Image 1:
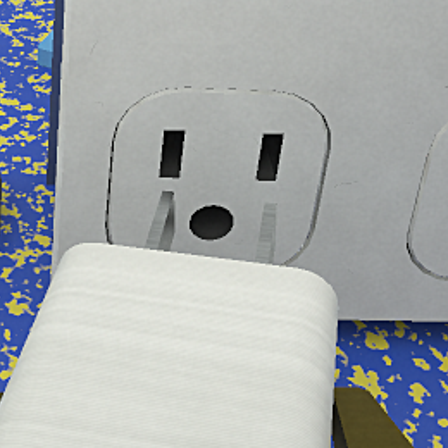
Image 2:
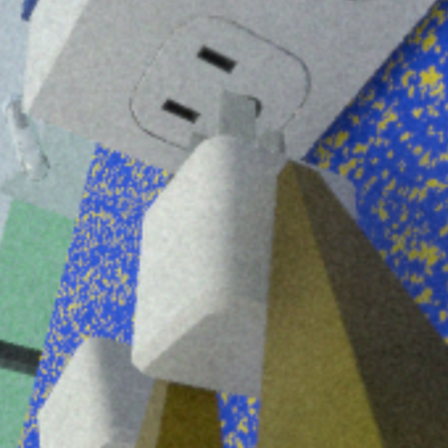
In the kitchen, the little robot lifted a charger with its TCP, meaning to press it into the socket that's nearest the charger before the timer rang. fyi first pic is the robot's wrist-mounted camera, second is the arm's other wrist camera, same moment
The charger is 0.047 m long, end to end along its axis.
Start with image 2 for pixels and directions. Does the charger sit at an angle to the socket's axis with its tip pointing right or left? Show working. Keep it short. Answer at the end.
Tip at (245, 126)
30 mm back along its center line: (245, 265)
If it were straight, that would be at (273, 238)
The difference has a component of 33.7 px left
At about 6.19 px/mm, that's 33.7 / 6.19 = 5.4 mm
Its back end leans asin(5.4 / 30) = 10° that way, so its tip points right
Final answer: right
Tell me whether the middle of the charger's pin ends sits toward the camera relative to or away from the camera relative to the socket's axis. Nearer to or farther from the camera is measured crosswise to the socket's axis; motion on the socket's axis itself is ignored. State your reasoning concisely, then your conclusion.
Image 2: tip at (245, 126), socket at (221, 96)
Image 1: tip at (218, 248), socket at (216, 187)
Let g be the gap along the axis, d the offset away from image 2's camera, and s the offset to the right in image 2
s ≈ 3.1 mm
In image 2 it looks 6.2 mm out along the axis: 0.57 g + 0.82 d - 0.02 s = 6.2
In image 1 it looks -1.0 mm across the axis (right is positive): -0.87 d + 0.5 s = -1.0
Solving: g = 6.8 mm, d = 2.9 mm
Final answer: away
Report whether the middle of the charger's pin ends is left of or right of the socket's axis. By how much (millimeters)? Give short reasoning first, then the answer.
Tip at (245, 126), socket at (221, 96)
Gap along the axis ≈ 6.6 mm
Pushed straight in, it lands at (240, 105)
Its miss has a component of 16.2 px right
Scale that way ≈ 5.26 px/mm
Offset = 16.2 / 5.26 = 3.1 mm
Final answer: right, 3.1 mm
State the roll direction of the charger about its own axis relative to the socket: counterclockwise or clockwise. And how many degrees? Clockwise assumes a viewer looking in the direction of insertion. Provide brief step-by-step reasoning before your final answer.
Across its tip, its midline runs from (205, 111) to (282, 139)
Matched to the socket, that would run from (208, 109) to (280, 142)
So it's rolled about 6° counterclockwise
Final answer: counterclockwise, 6 deg
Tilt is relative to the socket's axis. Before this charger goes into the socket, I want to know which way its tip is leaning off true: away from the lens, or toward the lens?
Toward the lens
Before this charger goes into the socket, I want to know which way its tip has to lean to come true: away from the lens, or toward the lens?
Away from the lens
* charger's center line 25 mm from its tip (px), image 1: (183, 408)
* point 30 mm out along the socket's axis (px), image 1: (250, 373)
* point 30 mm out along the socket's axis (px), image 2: (244, 202)
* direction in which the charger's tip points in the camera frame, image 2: [0.02, -0.85, 0.52]
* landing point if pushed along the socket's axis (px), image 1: (213, 213)
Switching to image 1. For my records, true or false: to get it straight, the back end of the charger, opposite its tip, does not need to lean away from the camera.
False
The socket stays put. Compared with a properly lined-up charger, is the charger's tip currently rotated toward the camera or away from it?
The tip is rotated 4° away from the camera.
